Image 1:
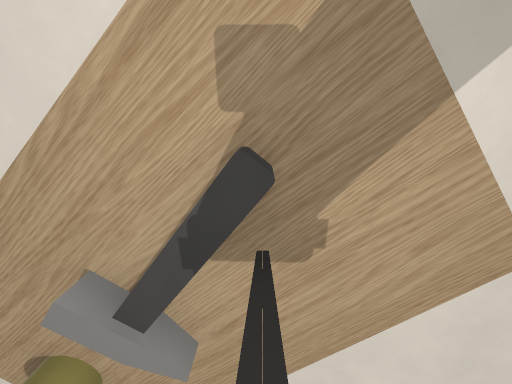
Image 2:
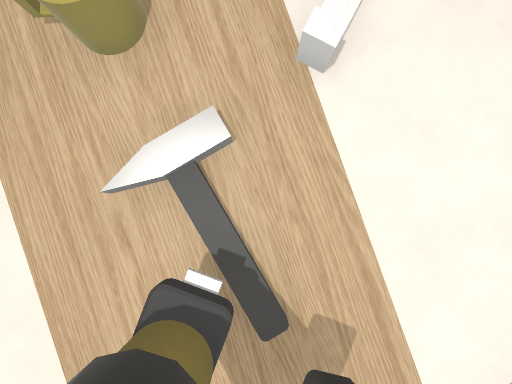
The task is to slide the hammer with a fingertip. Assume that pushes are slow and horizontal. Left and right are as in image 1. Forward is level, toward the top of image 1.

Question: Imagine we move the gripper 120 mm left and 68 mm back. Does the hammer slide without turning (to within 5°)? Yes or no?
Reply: No
